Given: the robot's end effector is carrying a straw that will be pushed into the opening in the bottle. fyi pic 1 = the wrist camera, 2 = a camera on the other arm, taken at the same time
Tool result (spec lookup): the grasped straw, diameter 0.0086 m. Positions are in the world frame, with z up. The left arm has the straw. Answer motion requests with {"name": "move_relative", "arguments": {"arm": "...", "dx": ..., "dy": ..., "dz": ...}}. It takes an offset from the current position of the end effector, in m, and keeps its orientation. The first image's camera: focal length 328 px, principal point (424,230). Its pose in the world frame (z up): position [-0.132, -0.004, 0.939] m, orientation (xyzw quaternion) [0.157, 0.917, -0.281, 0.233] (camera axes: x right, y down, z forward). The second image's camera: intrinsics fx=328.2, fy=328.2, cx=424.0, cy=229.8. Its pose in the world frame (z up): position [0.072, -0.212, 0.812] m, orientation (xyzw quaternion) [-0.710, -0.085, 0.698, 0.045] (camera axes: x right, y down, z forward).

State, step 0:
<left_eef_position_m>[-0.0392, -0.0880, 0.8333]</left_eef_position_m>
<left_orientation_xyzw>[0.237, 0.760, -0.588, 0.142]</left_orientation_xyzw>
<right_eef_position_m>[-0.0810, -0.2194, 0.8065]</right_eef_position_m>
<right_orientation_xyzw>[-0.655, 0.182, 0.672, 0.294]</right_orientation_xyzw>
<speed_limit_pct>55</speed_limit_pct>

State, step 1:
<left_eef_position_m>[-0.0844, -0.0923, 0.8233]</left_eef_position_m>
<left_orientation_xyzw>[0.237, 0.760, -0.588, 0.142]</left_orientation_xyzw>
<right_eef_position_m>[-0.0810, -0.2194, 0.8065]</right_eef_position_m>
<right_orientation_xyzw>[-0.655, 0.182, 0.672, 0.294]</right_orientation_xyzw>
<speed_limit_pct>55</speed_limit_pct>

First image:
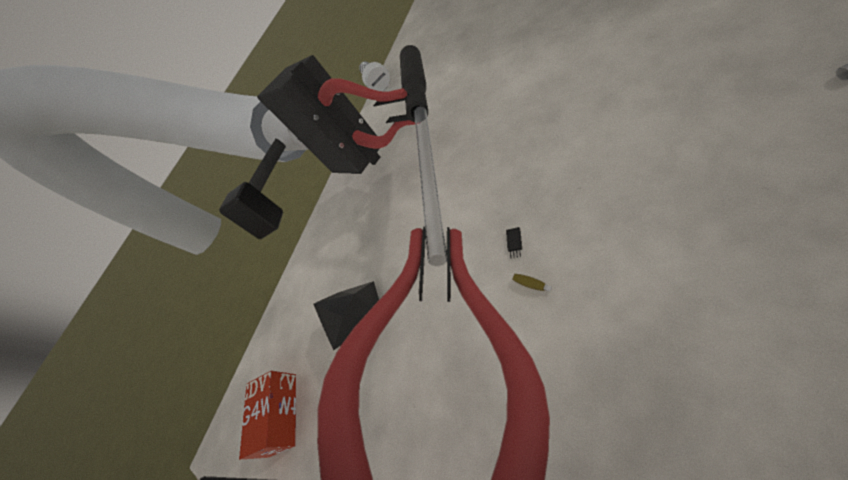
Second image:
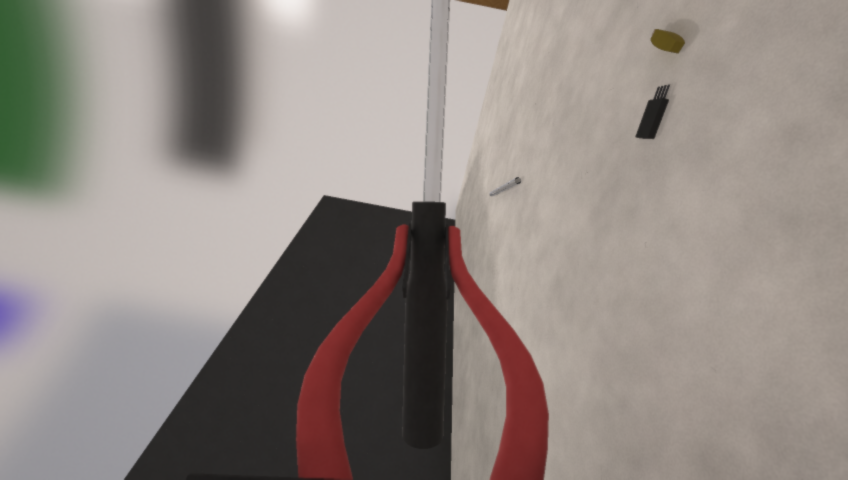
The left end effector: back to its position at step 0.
{"name": "move_relative", "arguments": {"arm": "left", "dx": 0.0452, "dy": 0.0043, "dz": 0.0100}}
